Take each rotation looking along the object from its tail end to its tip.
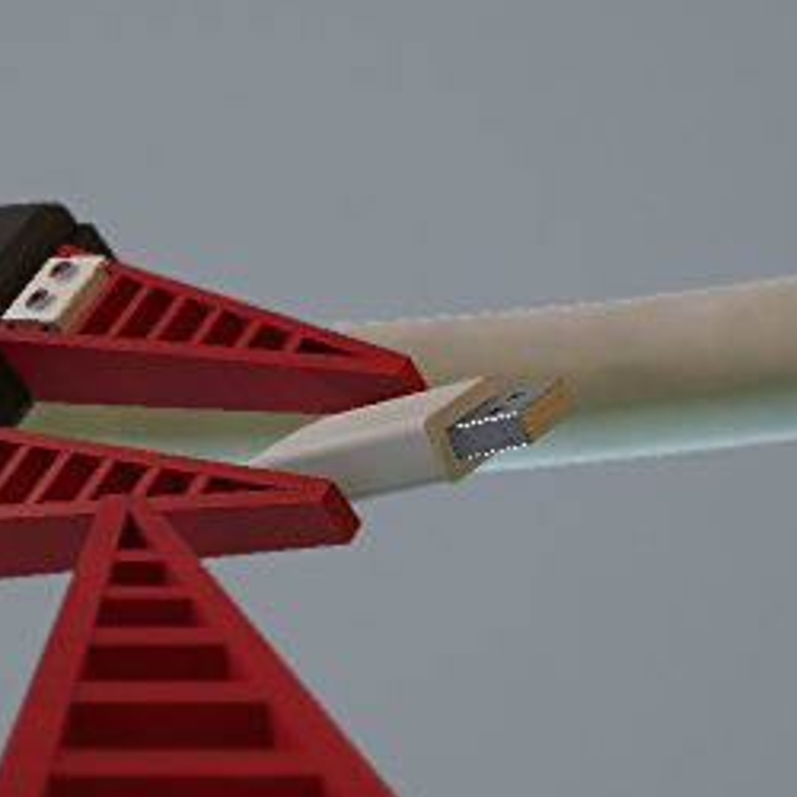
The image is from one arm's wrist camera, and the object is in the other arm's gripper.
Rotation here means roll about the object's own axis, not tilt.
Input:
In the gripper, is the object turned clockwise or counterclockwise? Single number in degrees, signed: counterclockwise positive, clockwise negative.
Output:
+24.9

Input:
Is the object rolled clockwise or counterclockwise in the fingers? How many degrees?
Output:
24.9 degrees counterclockwise
